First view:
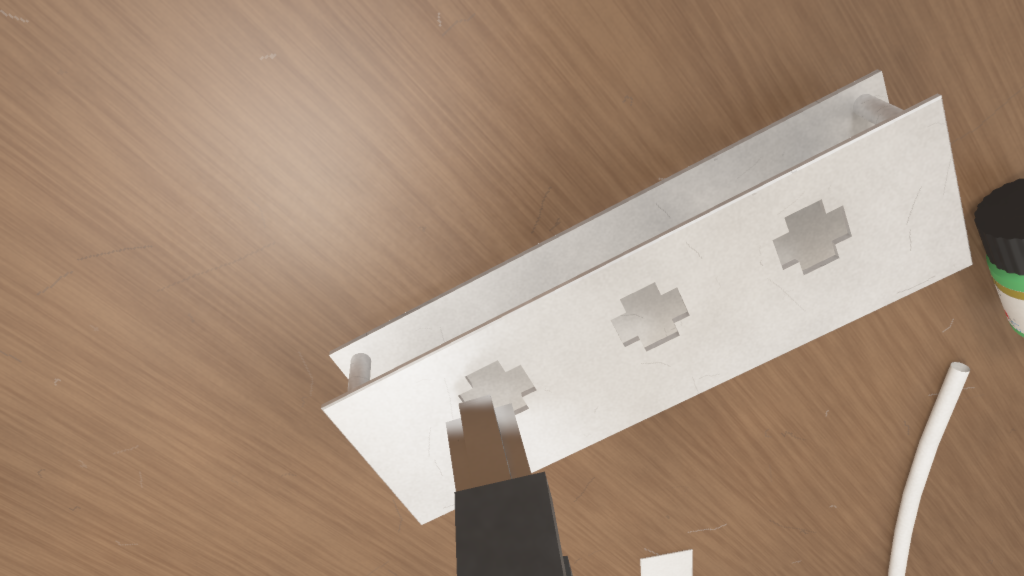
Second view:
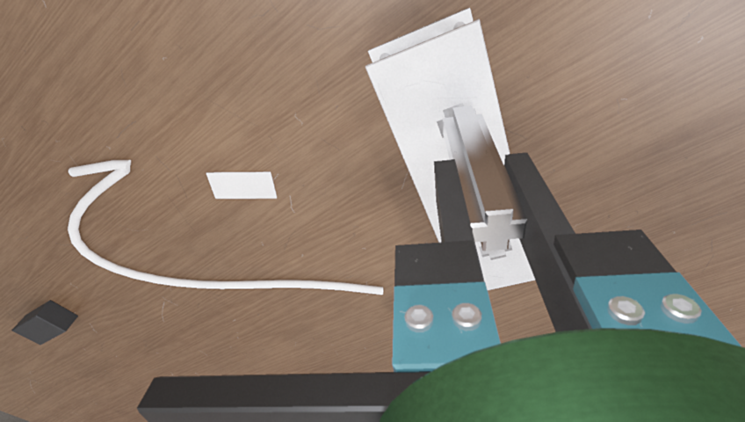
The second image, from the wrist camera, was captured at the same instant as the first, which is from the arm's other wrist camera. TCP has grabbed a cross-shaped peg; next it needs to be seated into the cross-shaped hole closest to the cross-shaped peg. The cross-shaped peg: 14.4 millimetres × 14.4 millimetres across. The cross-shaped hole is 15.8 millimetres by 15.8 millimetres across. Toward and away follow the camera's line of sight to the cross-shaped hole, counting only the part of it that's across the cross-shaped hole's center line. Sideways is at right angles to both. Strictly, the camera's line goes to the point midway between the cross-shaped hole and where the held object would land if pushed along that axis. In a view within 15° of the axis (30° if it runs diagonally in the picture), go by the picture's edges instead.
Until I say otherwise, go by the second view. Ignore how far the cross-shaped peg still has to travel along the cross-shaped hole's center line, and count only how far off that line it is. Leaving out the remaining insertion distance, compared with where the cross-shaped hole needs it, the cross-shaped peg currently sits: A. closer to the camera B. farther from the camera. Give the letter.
A
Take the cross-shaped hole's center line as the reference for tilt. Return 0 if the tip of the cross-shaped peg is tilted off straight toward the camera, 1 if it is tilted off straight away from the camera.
0
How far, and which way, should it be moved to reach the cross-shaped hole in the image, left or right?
2 mm left
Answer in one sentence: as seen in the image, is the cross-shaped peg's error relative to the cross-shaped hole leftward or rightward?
Its error is rightward.
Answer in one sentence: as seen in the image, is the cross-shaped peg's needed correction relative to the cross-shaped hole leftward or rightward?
Its needed correction is leftward.
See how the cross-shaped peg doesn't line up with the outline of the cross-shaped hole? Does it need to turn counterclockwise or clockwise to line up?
counterclockwise
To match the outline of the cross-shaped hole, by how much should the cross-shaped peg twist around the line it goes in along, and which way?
Anticlockwise, 14°.
